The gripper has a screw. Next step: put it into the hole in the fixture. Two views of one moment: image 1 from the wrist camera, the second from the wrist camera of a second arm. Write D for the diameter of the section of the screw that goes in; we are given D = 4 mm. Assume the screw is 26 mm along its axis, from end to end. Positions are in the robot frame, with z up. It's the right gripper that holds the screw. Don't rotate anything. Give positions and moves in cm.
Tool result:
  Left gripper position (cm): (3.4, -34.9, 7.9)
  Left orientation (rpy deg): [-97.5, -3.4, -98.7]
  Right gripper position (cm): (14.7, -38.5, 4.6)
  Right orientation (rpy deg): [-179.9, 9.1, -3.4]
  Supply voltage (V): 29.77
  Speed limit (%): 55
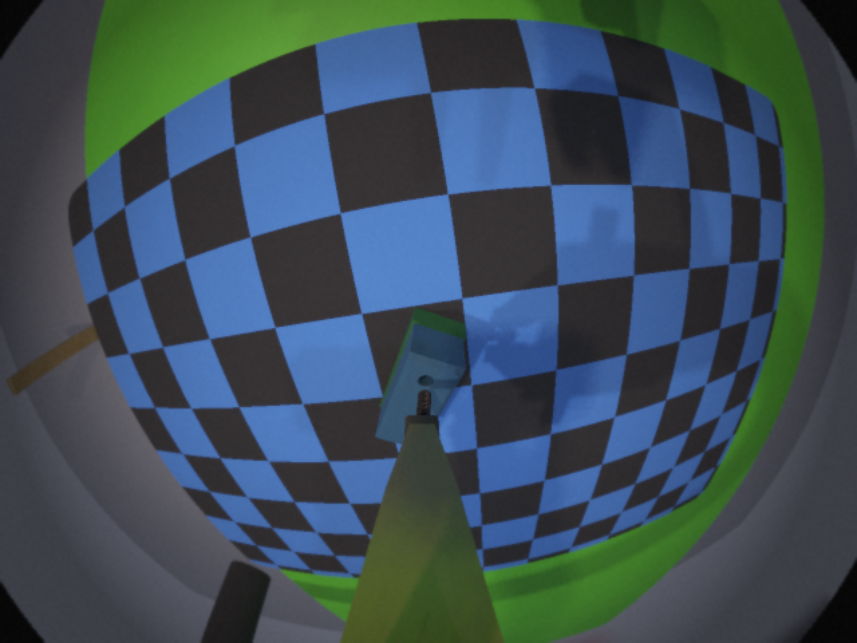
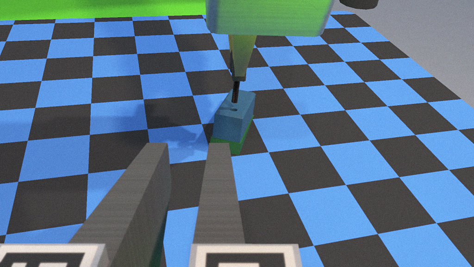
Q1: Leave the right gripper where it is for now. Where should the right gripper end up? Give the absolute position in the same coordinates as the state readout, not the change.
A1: (14.7, -38.5, 4.6)
